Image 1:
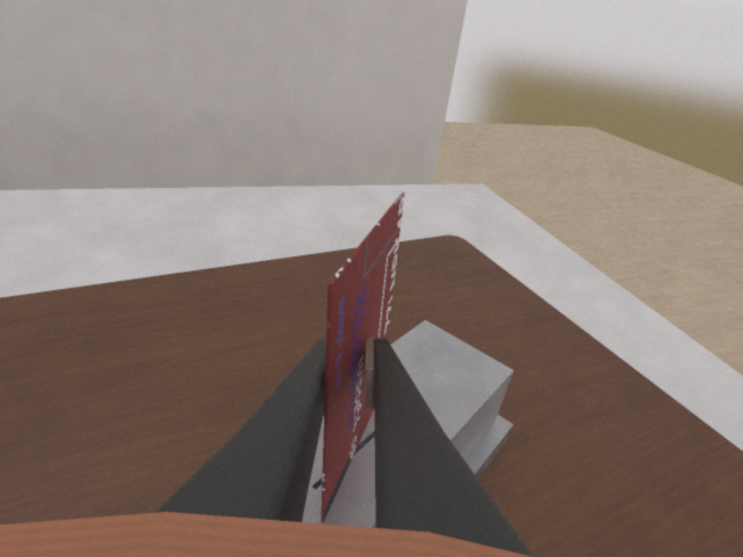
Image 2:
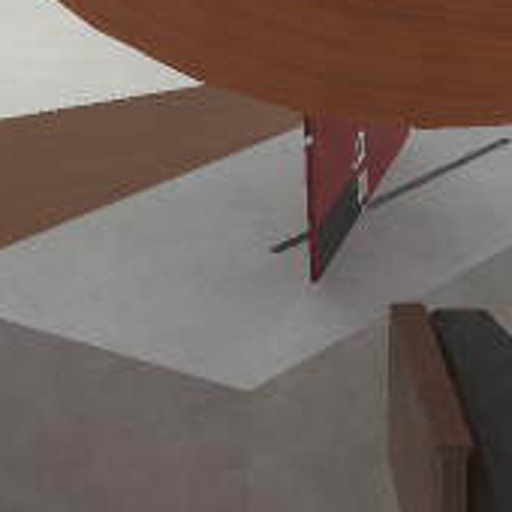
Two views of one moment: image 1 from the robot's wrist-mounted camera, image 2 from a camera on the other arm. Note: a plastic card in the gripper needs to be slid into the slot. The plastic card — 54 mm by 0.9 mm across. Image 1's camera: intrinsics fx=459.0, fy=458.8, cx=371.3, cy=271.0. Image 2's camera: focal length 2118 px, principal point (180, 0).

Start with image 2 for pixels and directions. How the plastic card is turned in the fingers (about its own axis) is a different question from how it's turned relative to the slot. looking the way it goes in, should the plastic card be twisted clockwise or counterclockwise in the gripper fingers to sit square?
counterclockwise
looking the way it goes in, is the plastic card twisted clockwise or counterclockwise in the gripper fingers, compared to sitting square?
clockwise
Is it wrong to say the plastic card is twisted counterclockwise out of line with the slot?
No
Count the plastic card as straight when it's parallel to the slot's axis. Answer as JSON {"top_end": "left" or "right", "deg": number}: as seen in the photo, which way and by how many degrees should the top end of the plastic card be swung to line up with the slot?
{"top_end": "right", "deg": 2}
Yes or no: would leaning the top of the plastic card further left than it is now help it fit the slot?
no
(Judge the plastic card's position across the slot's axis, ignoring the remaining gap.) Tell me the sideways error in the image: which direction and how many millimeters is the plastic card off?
Left, 4.4 mm
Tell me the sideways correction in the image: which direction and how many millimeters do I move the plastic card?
Right, 4.4 mm
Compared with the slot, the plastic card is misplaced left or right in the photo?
Left
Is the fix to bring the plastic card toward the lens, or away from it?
Away from the lens, 7.1 mm.
